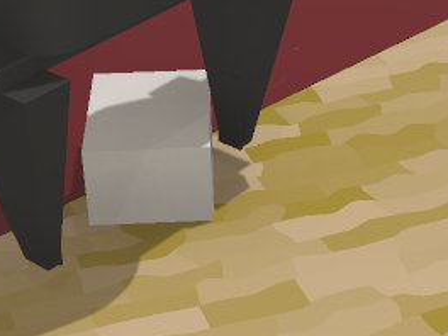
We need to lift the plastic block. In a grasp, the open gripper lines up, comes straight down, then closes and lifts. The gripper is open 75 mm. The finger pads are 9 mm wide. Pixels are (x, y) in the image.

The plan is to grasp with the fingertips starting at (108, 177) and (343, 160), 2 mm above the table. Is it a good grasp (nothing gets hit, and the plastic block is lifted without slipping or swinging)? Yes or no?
No
